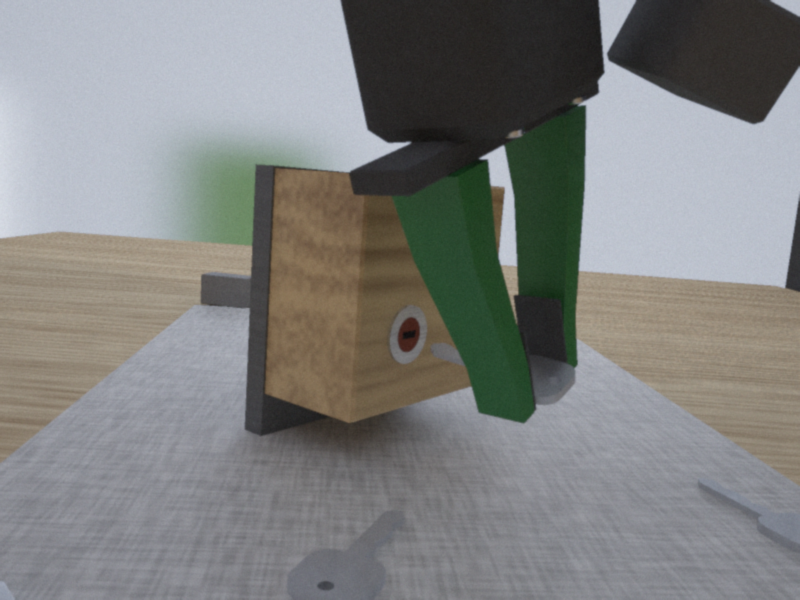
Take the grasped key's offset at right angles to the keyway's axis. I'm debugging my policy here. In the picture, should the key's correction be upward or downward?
Upward
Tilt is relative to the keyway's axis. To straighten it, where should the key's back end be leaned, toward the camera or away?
It should be leaned toward the camera.
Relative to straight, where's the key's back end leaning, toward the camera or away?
It's leaning away from the camera.
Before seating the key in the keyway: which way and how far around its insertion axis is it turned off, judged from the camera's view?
counterclockwise 20.7°
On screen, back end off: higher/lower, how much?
Lower, 2.8°
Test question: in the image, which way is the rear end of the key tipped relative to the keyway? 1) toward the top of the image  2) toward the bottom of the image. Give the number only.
2
